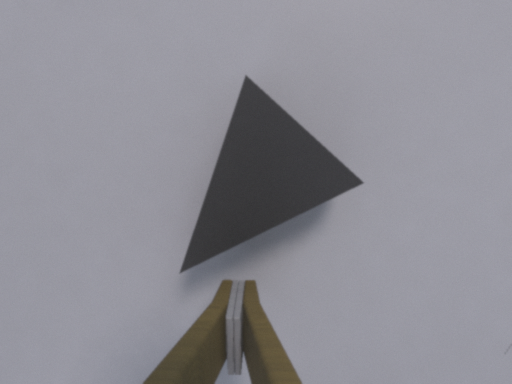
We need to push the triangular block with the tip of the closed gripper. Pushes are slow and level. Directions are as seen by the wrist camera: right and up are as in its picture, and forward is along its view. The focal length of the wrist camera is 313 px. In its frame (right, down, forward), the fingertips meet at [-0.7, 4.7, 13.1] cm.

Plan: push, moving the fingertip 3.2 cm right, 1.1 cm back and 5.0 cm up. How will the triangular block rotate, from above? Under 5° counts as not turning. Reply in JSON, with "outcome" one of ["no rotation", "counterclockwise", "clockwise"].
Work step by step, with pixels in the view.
The push goes from [239, 304] to [319, 185].
In the view, it goes mostly up.
The center of mass is at [261, 175].
The push's line passes right of the center of mass.
Pushing up, right of the center of mass, turns it counterclockwise.
Answer: {"outcome": "counterclockwise"}

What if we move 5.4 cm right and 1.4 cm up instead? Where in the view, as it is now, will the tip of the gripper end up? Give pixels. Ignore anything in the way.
[368, 271]

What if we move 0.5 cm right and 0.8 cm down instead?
[251, 322]
